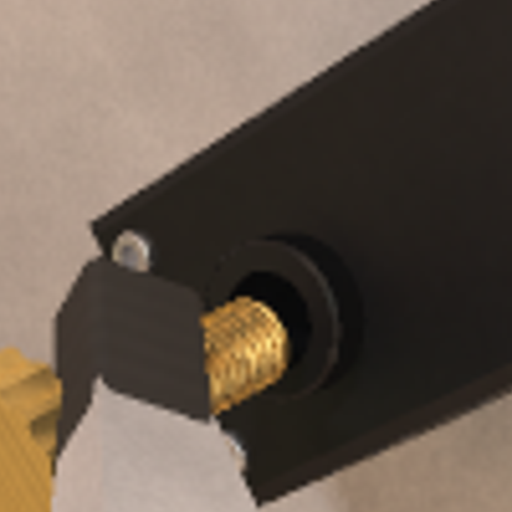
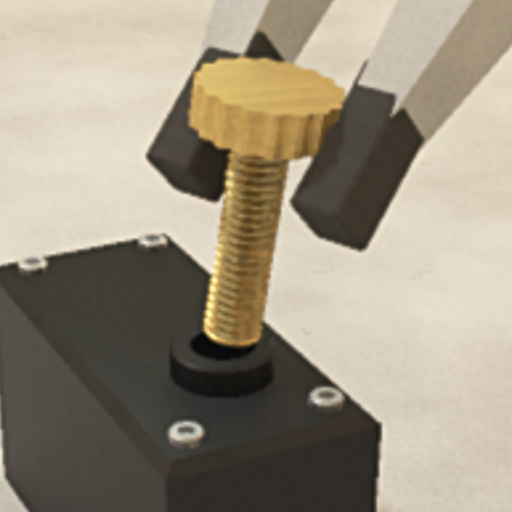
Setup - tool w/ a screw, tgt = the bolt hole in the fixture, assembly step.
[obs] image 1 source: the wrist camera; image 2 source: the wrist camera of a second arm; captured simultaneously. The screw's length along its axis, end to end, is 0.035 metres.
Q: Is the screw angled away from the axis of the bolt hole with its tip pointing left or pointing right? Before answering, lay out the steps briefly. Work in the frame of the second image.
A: Tip at [232, 332]
30 mm back along its center line: [264, 127]
If it were straight, that would be at [235, 122]
The difference has a component of 29.6 px right
At about 7.93 px/mm, that's 29.6 / 7.93 = 3.7 mm
Its back end leans asin(3.7 / 30) = 7° that way, so its tip points left
=> Left
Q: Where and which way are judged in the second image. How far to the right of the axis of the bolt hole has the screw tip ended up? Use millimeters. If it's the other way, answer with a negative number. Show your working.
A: Tip at [232, 332], bolt hole at [222, 344]
Gap along the axis ≈ 2.0 mm
Pushed straight in, it lands at [231, 345]
Its miss has a component of 9.4 px right
Scale that way ≈ 7.3 px/mm
Offset = 9.4 / 7.3 = 1.3 mm
=> 1.3
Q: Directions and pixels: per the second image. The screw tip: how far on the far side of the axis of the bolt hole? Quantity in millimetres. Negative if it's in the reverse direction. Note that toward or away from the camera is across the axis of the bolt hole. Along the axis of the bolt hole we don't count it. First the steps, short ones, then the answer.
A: The second image: tip at [232, 332], bolt hole at [222, 344]
The first image: tip at [254, 340], bolt hole at [268, 321]
Let g be the gap along the axis, d the offset away from the second image's camera, and s the offset to the right in the second image
s ≈ 1.3 mm
In the second image it looks 1.7 mm out along the axis: 0.88 g + 0.47 d = 1.7
In the first image it looks 1.6 mm out along the axis: 0.61 g - 0.75 d + 0.25 s = 1.6
Solving: g = 2.0 mm, d = -0.1 mm
=> -0.1
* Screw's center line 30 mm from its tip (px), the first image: [21, 463]
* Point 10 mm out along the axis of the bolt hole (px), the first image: [199, 344]
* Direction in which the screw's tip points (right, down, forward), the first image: [0.63, -0.30, 0.71]
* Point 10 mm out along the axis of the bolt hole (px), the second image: [223, 278]
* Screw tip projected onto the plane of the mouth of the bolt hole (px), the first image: [268, 335]
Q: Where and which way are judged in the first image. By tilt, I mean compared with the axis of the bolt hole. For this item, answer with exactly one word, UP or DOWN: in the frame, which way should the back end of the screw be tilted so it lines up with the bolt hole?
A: UP
